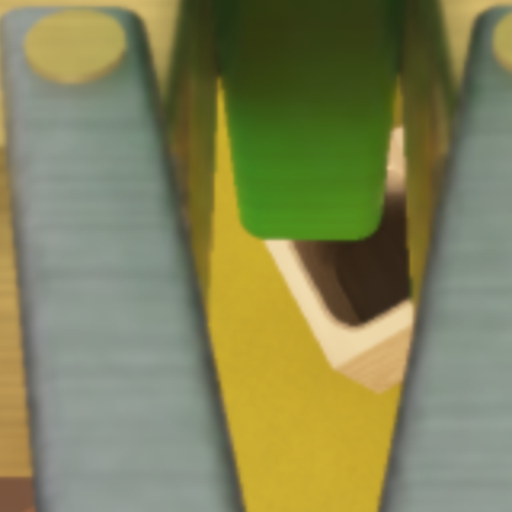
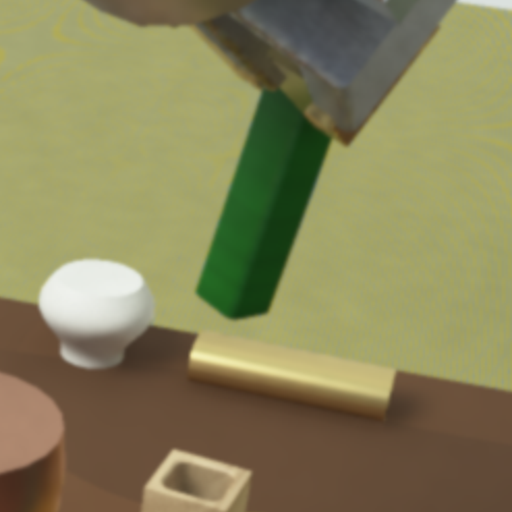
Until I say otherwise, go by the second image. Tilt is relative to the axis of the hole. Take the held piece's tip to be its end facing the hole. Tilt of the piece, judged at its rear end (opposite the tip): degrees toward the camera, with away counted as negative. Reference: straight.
2.2°

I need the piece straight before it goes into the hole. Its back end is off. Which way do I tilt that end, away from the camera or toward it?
Away from the camera.

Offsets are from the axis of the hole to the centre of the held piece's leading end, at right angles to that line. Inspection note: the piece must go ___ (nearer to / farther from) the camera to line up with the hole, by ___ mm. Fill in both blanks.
Nearer to, 0.7 mm

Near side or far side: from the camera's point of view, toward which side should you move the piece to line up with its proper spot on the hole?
Near side

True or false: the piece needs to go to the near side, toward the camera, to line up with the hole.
True

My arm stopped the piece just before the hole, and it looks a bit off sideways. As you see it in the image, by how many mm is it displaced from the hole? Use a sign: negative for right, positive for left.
-0.9 mm

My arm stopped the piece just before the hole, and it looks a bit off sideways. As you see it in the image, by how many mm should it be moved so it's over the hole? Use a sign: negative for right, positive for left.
+0.9 mm

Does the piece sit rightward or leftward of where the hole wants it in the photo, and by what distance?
Rightward, 0.9 mm

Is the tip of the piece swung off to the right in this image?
No.

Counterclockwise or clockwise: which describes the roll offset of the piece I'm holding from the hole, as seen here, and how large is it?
Clockwise, 27.9°.

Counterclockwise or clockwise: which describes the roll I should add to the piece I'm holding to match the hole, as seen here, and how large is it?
Counterclockwise, 27.9°.
